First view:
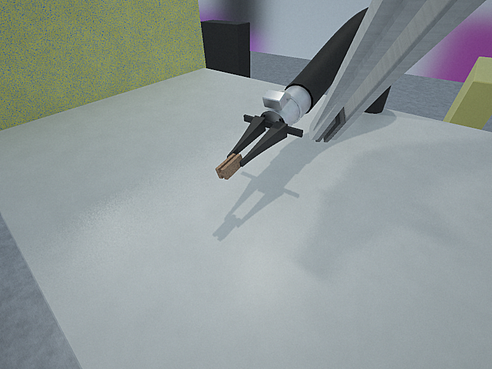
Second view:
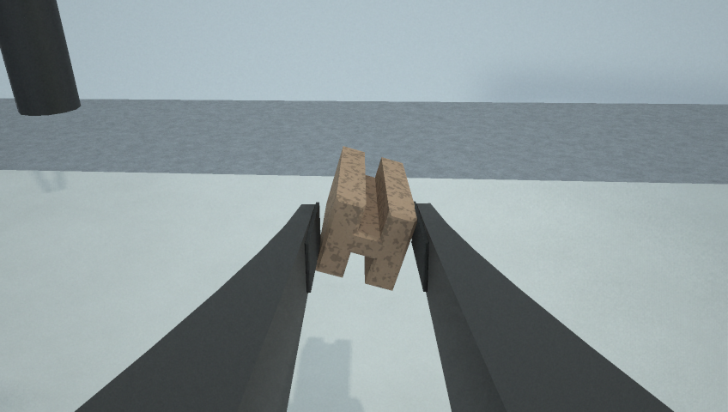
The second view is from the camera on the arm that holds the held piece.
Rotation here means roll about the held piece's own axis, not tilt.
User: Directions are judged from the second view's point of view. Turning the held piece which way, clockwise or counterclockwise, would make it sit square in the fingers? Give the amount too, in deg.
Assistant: 17.0 degrees counterclockwise
